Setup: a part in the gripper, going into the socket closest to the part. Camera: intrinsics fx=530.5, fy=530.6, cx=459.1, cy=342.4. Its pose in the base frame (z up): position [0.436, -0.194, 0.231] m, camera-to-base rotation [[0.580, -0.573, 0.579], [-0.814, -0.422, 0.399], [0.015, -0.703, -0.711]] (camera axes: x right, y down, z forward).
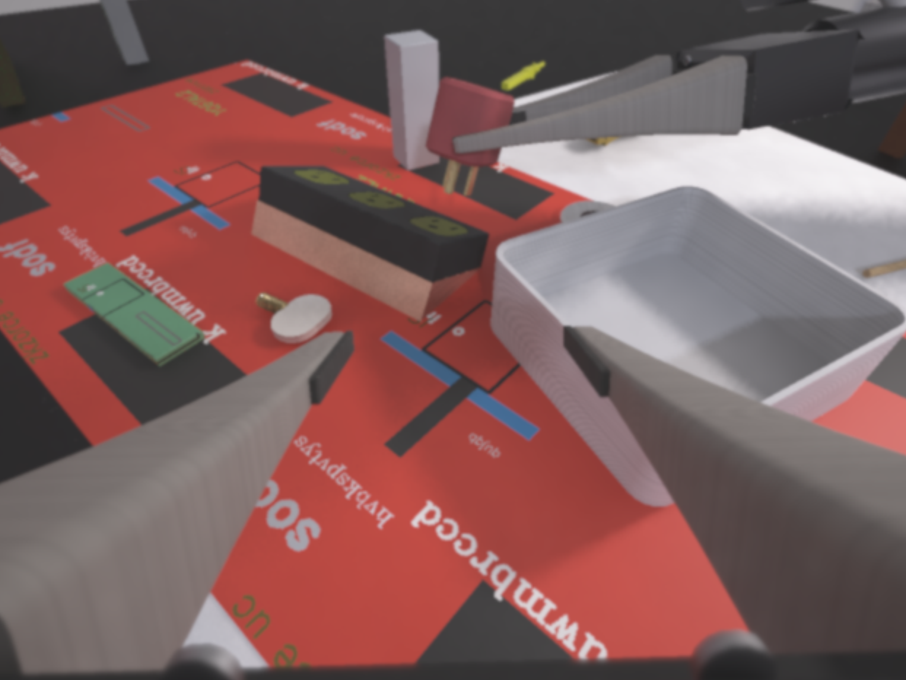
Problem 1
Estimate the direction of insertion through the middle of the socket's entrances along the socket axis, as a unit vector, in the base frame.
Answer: [-0.37, 0.00, -0.93]
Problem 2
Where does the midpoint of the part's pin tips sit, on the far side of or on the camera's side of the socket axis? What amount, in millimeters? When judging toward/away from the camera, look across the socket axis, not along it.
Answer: Hard to tell from this view: probably between 9.0 mm to the camera's side and 4.0 mm to the far side. A closer look or another angle would help.
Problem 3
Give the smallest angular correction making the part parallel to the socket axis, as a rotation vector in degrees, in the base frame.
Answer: [-1, -1, 1]
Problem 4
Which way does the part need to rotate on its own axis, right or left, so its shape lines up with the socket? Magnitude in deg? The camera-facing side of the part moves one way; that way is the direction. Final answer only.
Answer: 9 degrees left
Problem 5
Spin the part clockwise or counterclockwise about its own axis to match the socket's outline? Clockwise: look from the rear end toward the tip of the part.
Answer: Clockwise
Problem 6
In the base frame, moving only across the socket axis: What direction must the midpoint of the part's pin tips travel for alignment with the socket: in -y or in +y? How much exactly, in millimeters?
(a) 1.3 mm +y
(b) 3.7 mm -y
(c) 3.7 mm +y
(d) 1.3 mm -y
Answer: c
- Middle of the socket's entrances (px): [439, 225]
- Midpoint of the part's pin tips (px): [452, 192]
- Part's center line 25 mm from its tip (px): [465, 143]
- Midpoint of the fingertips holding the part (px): [450, 138]
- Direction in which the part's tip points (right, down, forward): [-0.26, 0.86, 0.45]
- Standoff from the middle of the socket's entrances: 19.5 mm
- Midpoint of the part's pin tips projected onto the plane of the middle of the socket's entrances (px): [444, 227]
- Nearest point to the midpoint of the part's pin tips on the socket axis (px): [447, 189]
